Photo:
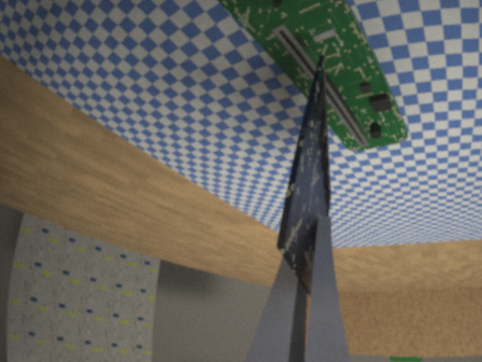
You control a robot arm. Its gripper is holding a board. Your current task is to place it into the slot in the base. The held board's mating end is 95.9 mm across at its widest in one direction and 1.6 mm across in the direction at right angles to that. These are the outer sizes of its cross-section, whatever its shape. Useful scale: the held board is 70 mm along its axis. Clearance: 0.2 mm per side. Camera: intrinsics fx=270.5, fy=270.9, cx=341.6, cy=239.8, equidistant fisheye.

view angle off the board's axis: 49°
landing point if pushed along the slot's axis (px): (330, 97)

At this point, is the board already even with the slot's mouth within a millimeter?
no
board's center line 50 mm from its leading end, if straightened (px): (320, 244)
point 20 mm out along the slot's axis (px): (328, 124)

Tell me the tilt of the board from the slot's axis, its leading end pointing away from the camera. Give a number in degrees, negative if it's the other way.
+4

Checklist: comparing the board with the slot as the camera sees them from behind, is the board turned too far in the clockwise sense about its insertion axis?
Yes
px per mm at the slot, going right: 1.9
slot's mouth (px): (330, 97)
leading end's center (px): (327, 142)
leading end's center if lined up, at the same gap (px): (327, 142)
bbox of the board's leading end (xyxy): [320, 60, 331, 191]
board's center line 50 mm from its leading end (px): (313, 241)

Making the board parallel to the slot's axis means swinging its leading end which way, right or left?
left
